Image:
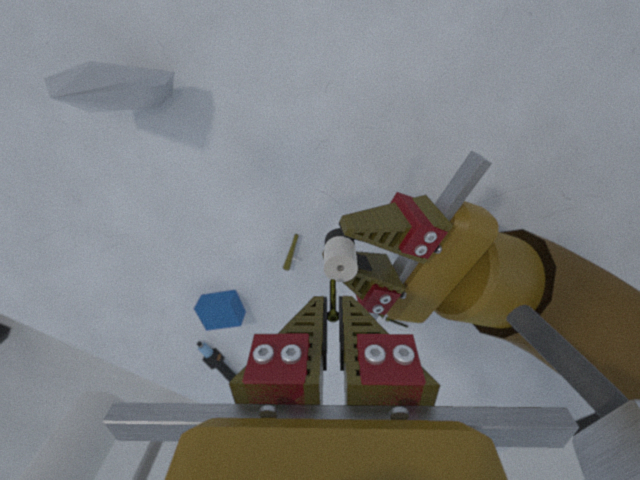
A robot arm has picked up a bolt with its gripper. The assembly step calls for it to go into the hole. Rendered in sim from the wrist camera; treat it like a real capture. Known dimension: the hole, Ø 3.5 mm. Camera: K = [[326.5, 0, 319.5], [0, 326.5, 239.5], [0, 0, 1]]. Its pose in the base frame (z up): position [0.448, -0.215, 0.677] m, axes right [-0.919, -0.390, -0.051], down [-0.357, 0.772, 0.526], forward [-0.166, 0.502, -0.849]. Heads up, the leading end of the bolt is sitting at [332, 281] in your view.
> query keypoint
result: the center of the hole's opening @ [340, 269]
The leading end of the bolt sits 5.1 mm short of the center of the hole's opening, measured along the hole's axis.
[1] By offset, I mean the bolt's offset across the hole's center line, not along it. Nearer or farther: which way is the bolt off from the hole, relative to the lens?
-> Farther
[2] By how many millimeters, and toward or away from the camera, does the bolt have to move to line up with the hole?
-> 3 mm toward the camera.
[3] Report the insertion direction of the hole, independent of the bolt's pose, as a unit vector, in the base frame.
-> [0.03, -0.01, -1.00]
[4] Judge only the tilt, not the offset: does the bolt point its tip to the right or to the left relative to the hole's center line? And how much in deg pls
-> 0°
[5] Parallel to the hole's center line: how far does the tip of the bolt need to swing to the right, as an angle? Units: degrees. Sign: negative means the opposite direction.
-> 0
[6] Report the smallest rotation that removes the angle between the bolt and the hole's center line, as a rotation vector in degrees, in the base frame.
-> [-3, -1, 0]
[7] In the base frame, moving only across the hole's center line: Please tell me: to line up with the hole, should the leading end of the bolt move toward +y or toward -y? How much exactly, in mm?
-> -y, 4 mm
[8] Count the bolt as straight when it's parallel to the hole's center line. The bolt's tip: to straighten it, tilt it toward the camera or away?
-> Toward, by 3°.
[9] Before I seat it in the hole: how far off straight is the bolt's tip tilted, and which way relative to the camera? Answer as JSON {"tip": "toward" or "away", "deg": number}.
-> {"tip": "away", "deg": 3}
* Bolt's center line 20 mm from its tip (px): [333, 312]
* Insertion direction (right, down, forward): [0.03, -0.54, 0.84]
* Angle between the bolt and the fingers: 4°
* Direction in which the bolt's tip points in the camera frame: [0.03, -0.50, 0.87]
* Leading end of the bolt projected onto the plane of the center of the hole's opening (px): [332, 274]
